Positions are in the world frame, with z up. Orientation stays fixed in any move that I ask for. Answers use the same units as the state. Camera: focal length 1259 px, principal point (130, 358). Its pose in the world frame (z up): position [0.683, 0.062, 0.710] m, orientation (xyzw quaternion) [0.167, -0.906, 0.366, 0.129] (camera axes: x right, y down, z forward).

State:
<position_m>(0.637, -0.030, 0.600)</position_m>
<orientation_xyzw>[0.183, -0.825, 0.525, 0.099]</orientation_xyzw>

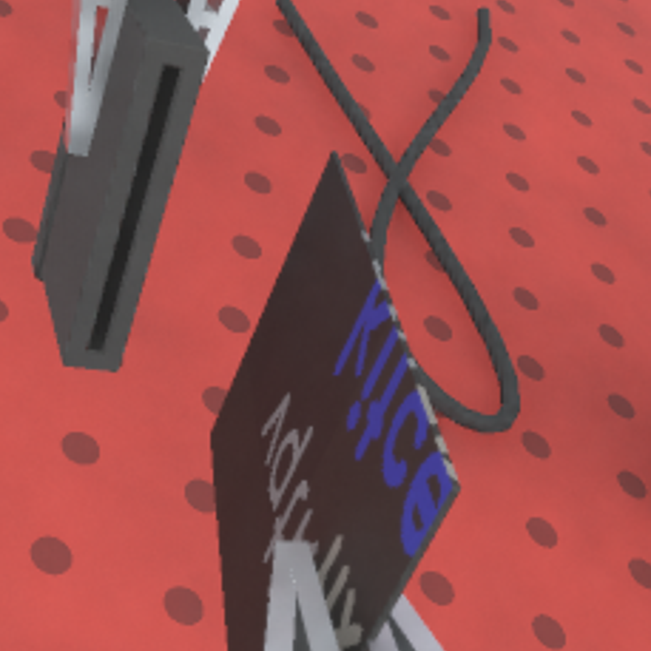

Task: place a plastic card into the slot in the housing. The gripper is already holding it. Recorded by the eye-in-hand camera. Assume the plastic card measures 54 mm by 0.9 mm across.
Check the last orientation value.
[0.183, -0.825, 0.525, 0.099]

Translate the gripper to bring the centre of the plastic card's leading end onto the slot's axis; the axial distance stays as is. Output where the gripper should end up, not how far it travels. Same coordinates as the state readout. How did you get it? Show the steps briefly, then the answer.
Now at (0.637, -0.030, 0.600)
Move by (0.016, 0.006, -0.003)
x: 0.637 + 0.016 = 0.653
y: -0.030 + 0.006 = -0.024
z: 0.600 - 0.003 = 0.597
Answer: (0.653, -0.024, 0.597)

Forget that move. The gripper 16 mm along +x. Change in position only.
(0.016, 0.000, 0.000)
